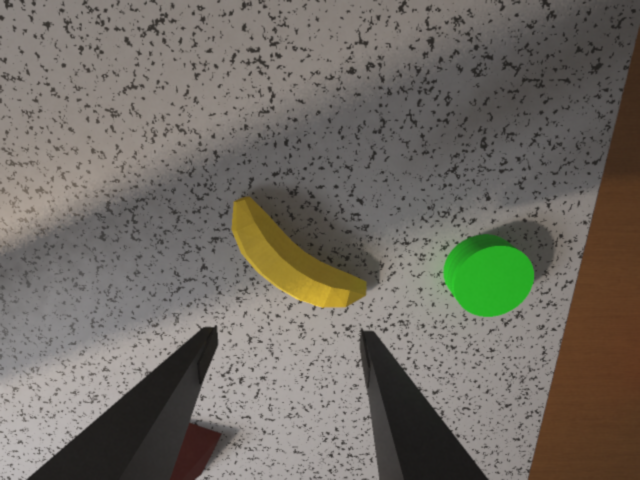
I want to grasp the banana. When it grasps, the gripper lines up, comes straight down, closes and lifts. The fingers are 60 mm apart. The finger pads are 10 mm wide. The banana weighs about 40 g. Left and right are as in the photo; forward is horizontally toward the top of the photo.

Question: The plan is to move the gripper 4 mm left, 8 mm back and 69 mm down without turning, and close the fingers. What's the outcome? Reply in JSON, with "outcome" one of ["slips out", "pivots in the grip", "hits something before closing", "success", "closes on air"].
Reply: {"outcome": "hits something before closing"}

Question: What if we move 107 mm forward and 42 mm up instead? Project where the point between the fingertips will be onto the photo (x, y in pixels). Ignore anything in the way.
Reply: (260, 29)

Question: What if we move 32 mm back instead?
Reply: (291, 396)
